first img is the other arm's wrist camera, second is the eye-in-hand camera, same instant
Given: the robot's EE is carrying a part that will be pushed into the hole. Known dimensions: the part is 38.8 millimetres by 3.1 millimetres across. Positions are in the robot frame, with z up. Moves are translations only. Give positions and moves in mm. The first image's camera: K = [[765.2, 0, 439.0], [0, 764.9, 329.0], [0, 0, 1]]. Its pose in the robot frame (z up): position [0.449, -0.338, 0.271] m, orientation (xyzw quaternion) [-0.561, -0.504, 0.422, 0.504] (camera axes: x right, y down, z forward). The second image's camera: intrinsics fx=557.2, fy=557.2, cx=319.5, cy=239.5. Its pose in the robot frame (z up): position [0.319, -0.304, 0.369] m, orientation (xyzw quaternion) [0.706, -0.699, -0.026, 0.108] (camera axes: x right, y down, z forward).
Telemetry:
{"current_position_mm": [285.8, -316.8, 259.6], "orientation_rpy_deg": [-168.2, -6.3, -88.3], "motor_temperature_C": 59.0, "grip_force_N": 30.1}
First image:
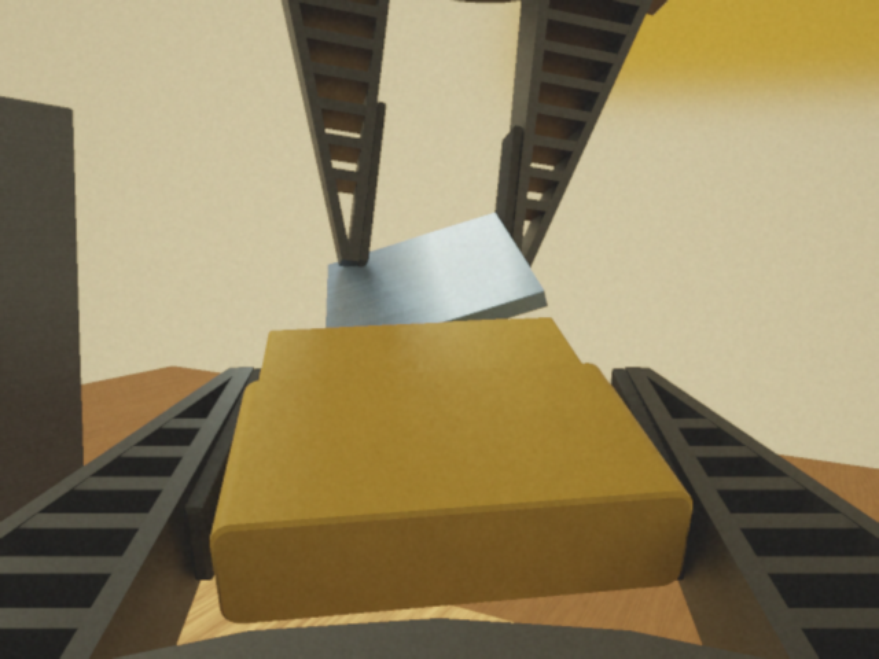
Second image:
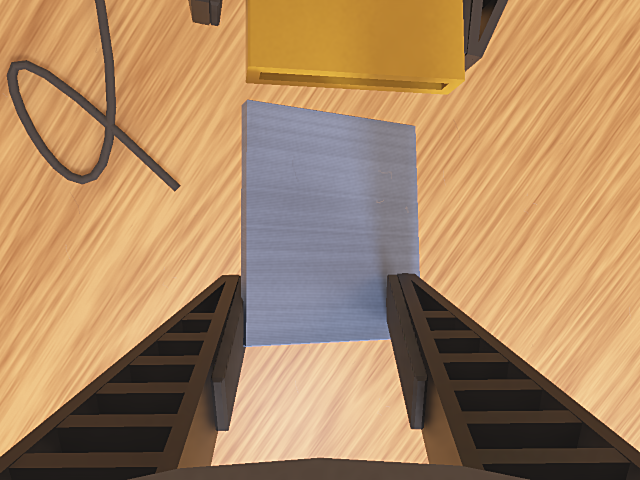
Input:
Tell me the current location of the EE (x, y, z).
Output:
[285.8, -316.8, 259.6]
